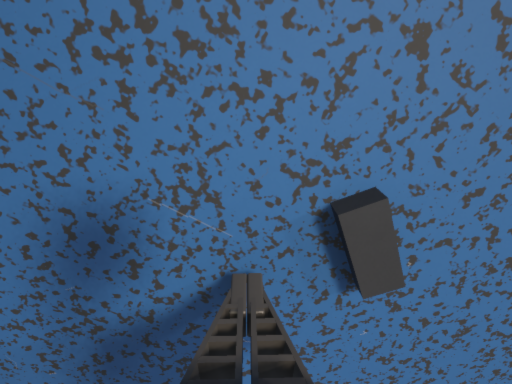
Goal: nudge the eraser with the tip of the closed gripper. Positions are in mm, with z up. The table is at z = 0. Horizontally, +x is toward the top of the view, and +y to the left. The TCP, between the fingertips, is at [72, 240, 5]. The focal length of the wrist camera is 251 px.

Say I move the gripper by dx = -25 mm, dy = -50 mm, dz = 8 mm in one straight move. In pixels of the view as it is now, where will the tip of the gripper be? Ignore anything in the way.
[349, 332]

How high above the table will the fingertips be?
13 mm

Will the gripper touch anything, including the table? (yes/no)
no
